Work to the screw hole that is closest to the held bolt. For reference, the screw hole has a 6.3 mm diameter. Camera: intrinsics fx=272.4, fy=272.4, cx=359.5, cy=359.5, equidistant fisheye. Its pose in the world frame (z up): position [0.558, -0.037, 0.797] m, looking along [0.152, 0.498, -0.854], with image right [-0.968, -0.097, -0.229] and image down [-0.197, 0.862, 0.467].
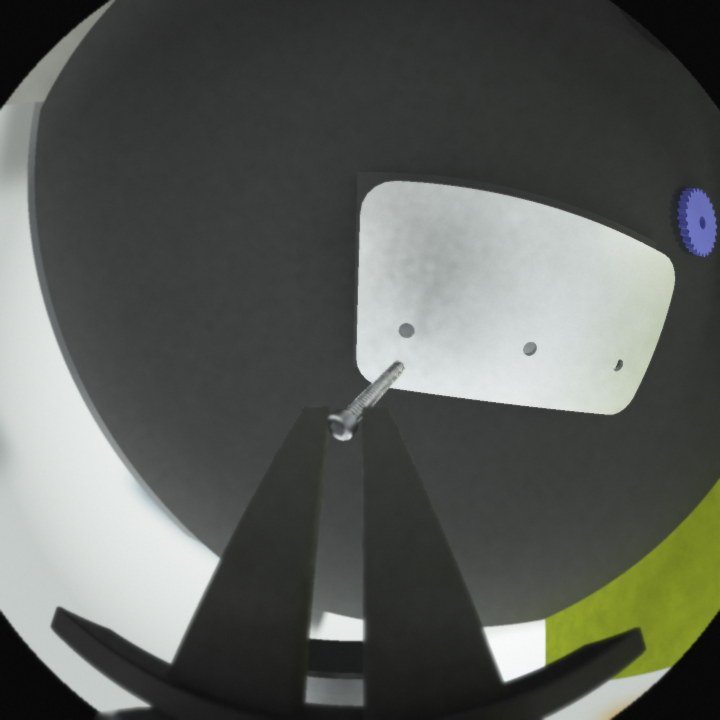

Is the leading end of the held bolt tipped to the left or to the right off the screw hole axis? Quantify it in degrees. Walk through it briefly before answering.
Leading end at (399, 366)
30 mm back along its center line: (353, 413)
If it were straight, that would be at (386, 422)
The difference has a component of 34.4 px to the left
At about 3.79 px/mm, that's 34.4 / 3.79 = 9.1 mm
Its back end leans asin(9.1 / 30) = 18° that way, so its leading end points to the right
So: 18° right
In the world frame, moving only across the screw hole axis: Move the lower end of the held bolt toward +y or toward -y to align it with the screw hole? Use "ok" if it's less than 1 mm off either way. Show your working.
Move to the right ≈ 0.0 mm, along [-1.00, 0.01, 0.00]
Move further from the camera ≈ -7.9 mm, along [0.01, 1.00, 0.00]
y: 0.0 × 0.01 + -7.9 × 1.0 = -7.9 mm
So: -y
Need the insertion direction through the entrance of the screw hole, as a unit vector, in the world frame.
[0.00, 0.00, -1.00]
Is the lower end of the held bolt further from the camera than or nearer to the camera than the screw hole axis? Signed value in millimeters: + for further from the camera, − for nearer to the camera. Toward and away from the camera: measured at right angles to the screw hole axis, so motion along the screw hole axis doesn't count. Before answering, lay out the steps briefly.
Leading end at (399, 366), screw hole at (406, 330)
Gap along the axis ≈ 14.5 mm
Pushed straight in, it lands at (403, 348)
Its miss has a component of 18.4 px further from the camera
Scale that way ≈ 2.33 px/mm
Offset = 18.4 / 2.33 = 7.9 mm
So: 7.9
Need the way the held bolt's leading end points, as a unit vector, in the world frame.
[-0.30, -0.01, -0.95]
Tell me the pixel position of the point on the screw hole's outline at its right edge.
(414, 332)
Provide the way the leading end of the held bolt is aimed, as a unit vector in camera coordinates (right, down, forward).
[0.51, -0.40, 0.76]
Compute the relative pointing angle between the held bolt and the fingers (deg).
31
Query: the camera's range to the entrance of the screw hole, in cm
10.5 cm
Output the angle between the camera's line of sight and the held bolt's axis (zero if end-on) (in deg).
35
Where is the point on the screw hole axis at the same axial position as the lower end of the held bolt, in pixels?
(403, 346)
